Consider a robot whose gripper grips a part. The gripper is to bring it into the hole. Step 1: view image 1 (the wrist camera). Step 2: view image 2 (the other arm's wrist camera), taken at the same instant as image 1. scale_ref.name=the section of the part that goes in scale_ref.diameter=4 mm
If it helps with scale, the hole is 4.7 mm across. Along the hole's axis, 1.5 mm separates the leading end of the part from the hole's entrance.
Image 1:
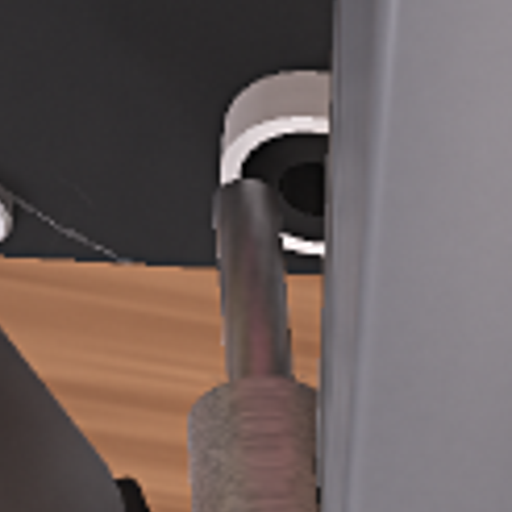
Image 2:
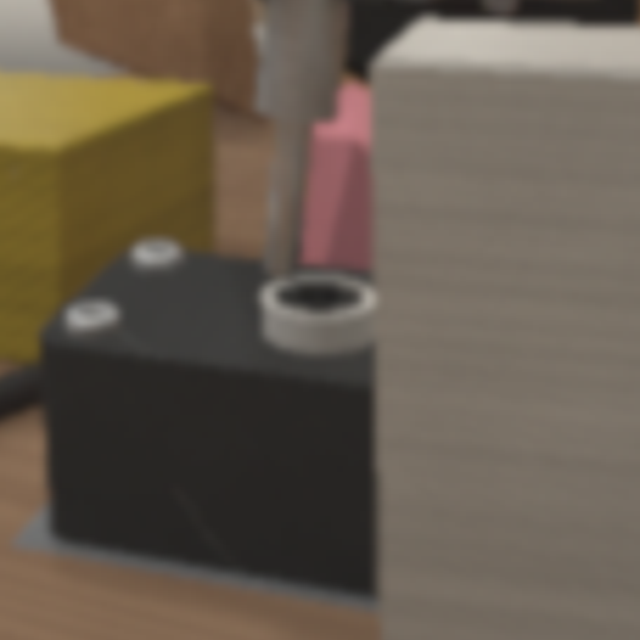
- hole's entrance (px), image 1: (317,189)
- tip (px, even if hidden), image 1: (245,195)
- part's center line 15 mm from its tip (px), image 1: (261,385)
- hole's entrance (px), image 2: (318,296)
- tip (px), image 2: (281,276)
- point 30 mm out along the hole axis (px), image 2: (303,16)
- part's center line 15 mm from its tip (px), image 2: (294,139)
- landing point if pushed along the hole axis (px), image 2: (281,290)
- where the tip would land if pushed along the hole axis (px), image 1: (247,177)
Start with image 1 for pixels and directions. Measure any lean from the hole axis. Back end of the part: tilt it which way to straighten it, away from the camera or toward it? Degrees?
Away from the camera, 4°
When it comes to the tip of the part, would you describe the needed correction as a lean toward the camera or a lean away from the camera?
Toward
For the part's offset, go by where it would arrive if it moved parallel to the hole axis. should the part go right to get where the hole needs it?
yes
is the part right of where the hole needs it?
no
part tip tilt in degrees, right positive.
-8
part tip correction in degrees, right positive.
8
